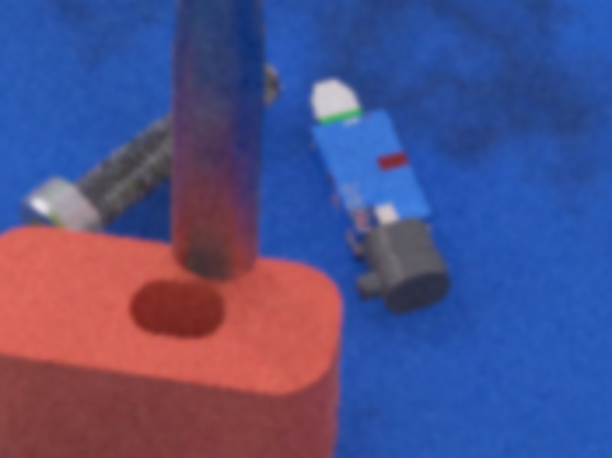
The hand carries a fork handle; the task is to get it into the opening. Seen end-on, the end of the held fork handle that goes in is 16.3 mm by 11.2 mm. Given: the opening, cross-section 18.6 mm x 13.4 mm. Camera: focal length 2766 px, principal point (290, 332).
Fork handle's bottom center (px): (214, 265)
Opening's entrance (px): (177, 309)
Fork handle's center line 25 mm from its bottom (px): (216, 182)
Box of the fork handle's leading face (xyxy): [189, 250, 240, 280]
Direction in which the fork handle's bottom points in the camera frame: [-0.03, 0.59, 0.81]
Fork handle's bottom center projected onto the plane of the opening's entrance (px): (214, 271)
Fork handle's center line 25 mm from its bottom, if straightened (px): (212, 181)
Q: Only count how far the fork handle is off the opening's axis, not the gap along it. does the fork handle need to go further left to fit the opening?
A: yes
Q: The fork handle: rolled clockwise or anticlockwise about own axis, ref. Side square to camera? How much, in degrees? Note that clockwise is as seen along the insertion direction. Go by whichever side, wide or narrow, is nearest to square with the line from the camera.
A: 10° clockwise
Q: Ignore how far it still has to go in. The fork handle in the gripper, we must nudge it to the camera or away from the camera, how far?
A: To the camera, 9 mm.
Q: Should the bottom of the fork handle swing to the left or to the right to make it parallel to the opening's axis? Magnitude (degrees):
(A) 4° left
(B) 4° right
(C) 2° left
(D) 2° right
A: D
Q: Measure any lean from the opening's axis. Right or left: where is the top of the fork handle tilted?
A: right
